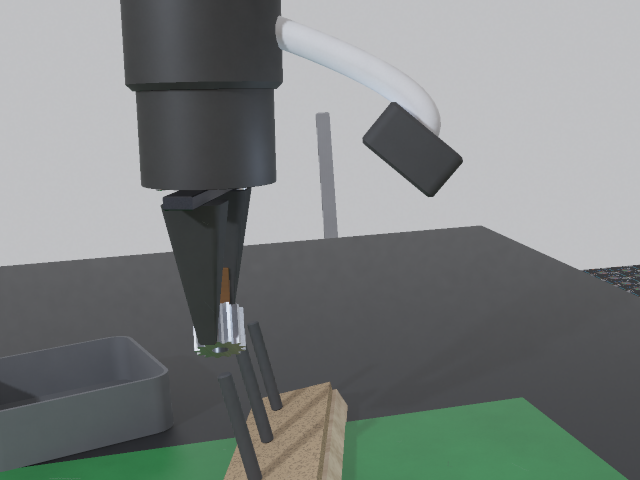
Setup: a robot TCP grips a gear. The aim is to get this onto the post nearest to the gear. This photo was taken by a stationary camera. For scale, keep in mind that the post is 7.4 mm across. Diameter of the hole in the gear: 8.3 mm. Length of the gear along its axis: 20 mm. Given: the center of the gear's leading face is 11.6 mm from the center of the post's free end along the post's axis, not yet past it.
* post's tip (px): (223, 373)
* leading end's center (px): (220, 349)
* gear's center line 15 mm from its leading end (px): (218, 321)
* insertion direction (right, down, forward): [0.26, 0.96, 0.14]
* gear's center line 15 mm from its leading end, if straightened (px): (212, 321)
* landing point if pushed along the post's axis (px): (227, 371)

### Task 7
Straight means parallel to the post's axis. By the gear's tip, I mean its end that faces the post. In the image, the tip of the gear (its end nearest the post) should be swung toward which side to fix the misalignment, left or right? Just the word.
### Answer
right

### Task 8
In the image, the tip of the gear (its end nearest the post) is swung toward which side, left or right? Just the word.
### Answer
left

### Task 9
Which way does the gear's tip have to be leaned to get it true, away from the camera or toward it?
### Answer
Away

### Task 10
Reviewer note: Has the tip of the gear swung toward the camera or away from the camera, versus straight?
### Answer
The tip has swung 32° toward the camera.
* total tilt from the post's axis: 34 degrees
